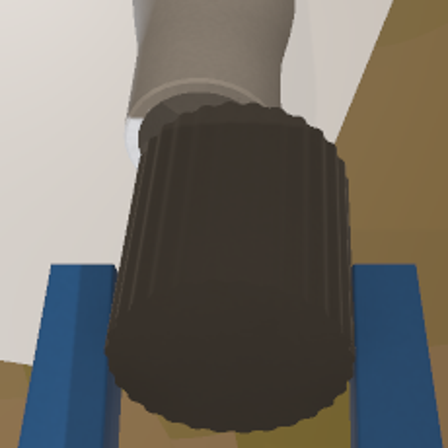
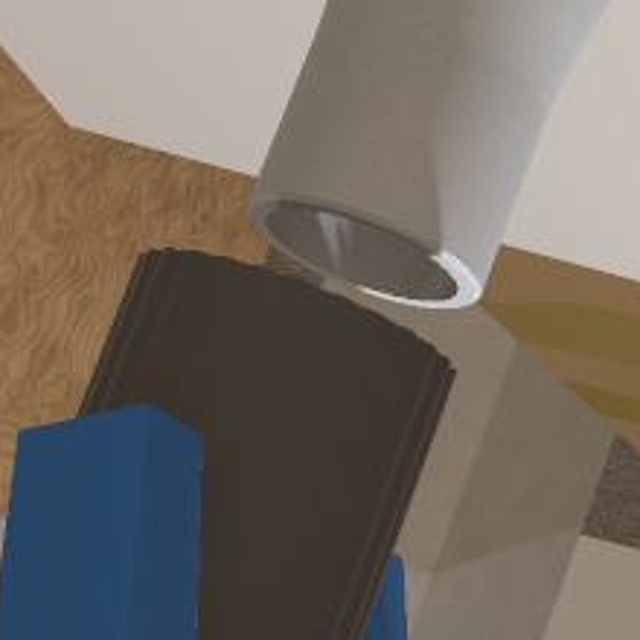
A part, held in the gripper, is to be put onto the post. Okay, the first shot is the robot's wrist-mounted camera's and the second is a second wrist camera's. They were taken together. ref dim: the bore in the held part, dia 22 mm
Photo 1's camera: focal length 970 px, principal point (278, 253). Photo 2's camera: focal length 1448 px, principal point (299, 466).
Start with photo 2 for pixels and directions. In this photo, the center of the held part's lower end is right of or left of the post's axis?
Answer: left
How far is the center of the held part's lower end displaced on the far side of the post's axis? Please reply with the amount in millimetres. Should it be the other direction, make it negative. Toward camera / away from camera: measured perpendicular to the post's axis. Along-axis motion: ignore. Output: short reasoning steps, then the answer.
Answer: Photo 2: leading end at (296, 320), post at (361, 257)
Photo 1: leading end at (242, 186), post at (202, 144)
Let g be the gap along the axis, d the offset away from photo 2's camera, and s the offset to the right in photo 2
s ≈ -2.9 mm
In photo 2 it looks 6.3 mm out along the axis: 0.96 g + 0.28 d = 6.3
In photo 1 it looks 5.3 mm across the axis (right is positive): -0.89 d - 0.46 s = 5.3
Solving: g = 7.9 mm, d = -4.5 mm
So: -4.5
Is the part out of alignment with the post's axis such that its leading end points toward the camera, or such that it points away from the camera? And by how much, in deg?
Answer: 1° toward
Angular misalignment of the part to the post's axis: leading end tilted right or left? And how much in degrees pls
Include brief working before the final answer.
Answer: Leading end at (296, 320)
20 mm back along its center line: (205, 563)
If it were straight, that would be at (201, 562)
The difference has a component of 3.9 px right
At about 13.25 px/mm, that's 3.9 / 13.25 = 0.3 mm
Its tail end leans asin(0.3 / 20) = 1° that way, so its leading end points left
So: 1° left
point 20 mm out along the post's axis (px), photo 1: (193, 256)
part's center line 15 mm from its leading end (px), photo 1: (236, 275)
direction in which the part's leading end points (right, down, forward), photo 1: [0.02, -0.72, 0.69]
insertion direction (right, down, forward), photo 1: [0.00, -0.72, 0.69]
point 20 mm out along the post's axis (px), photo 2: (272, 485)
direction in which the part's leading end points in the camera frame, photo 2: [0.34, -0.93, 0.12]
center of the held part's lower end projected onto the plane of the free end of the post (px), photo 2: (332, 228)
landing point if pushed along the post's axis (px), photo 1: (244, 145)
